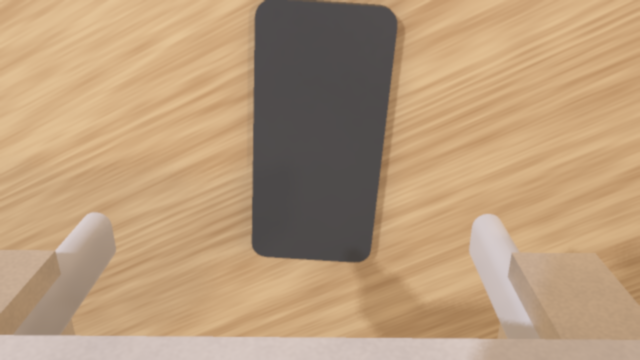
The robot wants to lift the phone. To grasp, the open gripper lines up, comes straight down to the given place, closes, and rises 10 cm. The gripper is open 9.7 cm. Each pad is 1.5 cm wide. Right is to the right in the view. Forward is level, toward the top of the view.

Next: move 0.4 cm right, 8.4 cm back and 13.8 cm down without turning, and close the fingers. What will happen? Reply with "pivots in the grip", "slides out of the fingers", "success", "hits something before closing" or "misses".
success
